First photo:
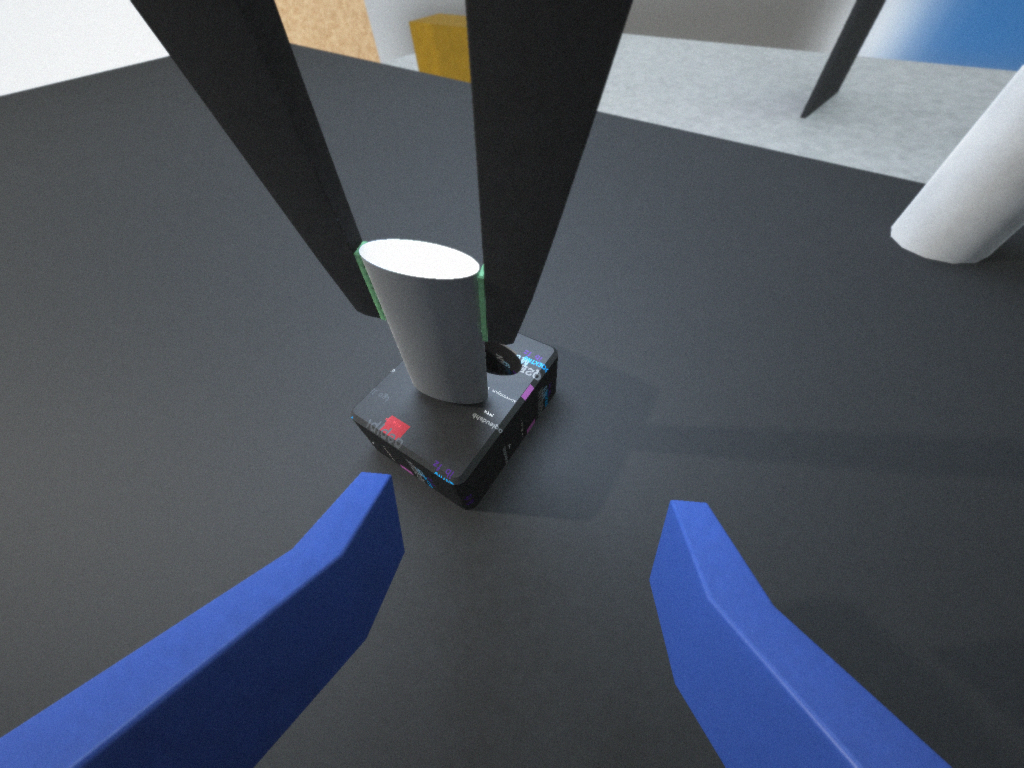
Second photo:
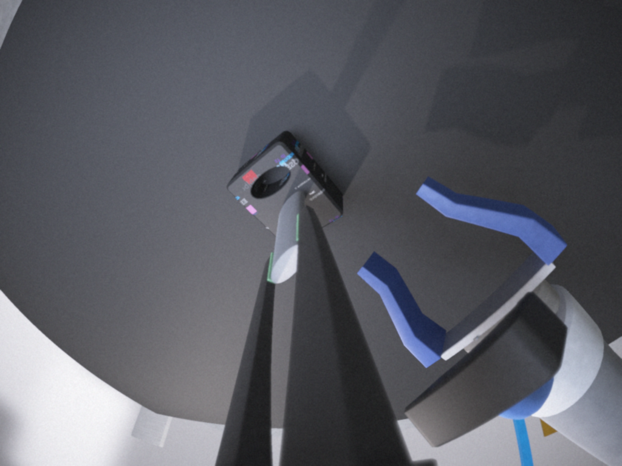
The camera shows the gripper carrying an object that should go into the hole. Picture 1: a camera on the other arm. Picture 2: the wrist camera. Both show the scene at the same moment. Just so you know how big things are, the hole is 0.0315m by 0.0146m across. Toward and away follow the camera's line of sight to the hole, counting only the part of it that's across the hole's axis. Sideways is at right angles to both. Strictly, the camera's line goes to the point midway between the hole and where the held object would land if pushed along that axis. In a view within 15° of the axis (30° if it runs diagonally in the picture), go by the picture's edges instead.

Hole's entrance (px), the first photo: (485, 353)
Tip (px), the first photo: (449, 387)
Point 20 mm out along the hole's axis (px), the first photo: (477, 313)
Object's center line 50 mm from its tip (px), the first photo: (422, 276)
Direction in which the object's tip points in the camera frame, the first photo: [0.00, 0.52, 0.85]
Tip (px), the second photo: (291, 208)
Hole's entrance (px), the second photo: (269, 183)
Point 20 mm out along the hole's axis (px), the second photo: (262, 199)
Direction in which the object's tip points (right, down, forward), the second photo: [-0.02, -0.56, 0.83]
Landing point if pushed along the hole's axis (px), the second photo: (292, 205)
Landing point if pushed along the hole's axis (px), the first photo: (451, 392)
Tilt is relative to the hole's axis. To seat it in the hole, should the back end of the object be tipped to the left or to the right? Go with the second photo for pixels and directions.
left
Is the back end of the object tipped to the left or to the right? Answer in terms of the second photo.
right
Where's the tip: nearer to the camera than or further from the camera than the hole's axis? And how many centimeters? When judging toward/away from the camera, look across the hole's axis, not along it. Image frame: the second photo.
Further, 1.03 cm
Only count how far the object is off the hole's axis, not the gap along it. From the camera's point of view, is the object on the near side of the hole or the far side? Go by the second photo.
The far side.
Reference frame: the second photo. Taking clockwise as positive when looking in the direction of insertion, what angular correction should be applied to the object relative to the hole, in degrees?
19°
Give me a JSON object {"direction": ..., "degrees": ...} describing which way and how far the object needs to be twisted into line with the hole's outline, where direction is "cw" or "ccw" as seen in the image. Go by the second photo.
{"direction": "cw", "degrees": 19}
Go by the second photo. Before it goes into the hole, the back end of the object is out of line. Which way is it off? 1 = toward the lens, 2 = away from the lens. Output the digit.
1
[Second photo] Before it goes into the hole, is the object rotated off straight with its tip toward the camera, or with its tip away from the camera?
It's rotated with its tip away from the camera.
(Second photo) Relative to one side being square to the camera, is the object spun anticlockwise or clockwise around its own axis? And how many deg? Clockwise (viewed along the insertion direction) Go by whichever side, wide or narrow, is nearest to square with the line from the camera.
Clockwise, 27°
